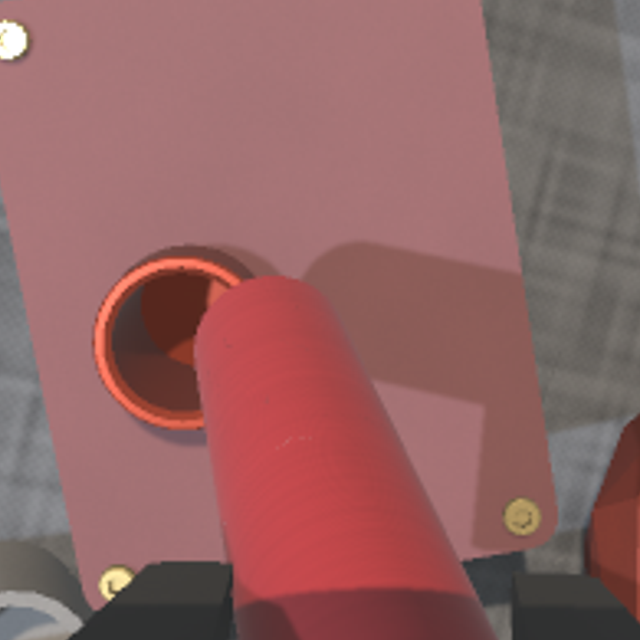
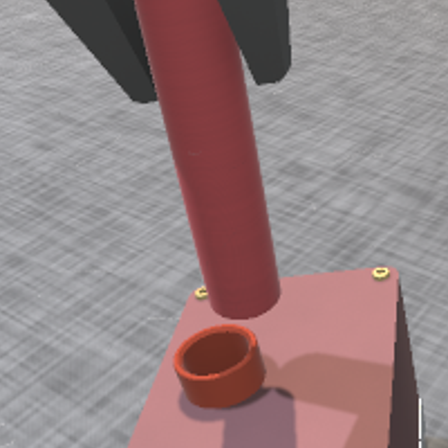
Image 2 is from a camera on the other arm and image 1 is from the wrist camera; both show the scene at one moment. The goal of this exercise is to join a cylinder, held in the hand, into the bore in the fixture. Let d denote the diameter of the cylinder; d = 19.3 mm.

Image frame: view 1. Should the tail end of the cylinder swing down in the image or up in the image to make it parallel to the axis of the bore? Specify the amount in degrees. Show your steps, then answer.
Tip at (271, 349)
50 mm back along its center line: (327, 526)
If it were straight, that would be at (243, 463)
The difference has a component of 67.4 px down in the image
At about 10.53 px/mm, that's 67.4 / 10.53 = 6.4 mm
Its tail end leans asin(6.4 / 50) = 7° that way, so its tip points up in the image
Answer: up, 7 degrees
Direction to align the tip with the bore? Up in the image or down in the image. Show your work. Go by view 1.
Tip at (271, 349), bore at (182, 344)
Gap along the axis ≈ 17.2 mm
Pushed straight in, it lands at (277, 323)
Its miss has a component of 20.4 px up in the image
Scale that way ≈ 7.12 px/mm
Offset = 20.4 / 7.12 = 2.9 mm
Answer: down
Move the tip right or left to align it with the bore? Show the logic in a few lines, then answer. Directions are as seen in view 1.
Tip at (271, 349), bore at (182, 344)
Gap along the axis ≈ 17.2 mm
Pushed straight in, it lands at (277, 323)
Its miss has a component of 95.7 px right
Scale that way ≈ 7.27 px/mm
Offset = 95.7 / 7.27 = 13.2 mm
Answer: left
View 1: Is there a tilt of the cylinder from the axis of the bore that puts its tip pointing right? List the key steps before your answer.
Tip at (271, 349)
50 mm back along its center line: (327, 526)
If it were straight, that would be at (243, 463)
The difference has a component of 82.2 px right
At about 10.91 px/mm, that's 82.2 / 10.91 = 7.5 mm
Its tail end leans asin(7.5 / 50) = 9° that way, so its tip points left
Answer: no
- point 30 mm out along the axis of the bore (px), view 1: (153, 396)
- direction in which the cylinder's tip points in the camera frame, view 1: [-0.18, -0.27, 0.95]
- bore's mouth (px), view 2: (214, 350)
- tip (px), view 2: (244, 293)
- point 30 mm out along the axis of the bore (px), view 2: (182, 260)
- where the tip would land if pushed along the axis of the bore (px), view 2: (260, 344)
